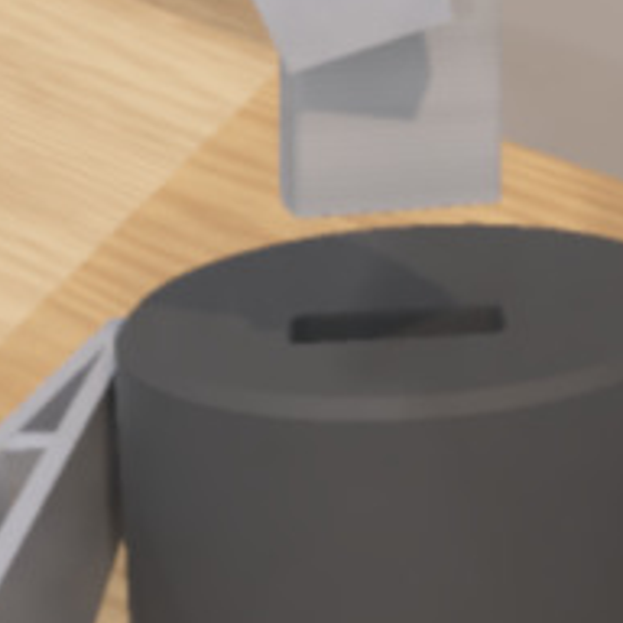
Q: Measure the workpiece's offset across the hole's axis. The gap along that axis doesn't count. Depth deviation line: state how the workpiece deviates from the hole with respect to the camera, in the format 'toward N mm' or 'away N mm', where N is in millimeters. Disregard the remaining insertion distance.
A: toward 2 mm
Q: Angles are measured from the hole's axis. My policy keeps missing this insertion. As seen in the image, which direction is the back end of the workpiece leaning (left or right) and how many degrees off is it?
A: Right, 2 degrees
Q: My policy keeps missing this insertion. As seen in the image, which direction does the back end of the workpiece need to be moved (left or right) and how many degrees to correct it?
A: Left, 2 degrees
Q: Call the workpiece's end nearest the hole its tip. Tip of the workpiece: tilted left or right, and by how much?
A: Left by 2°
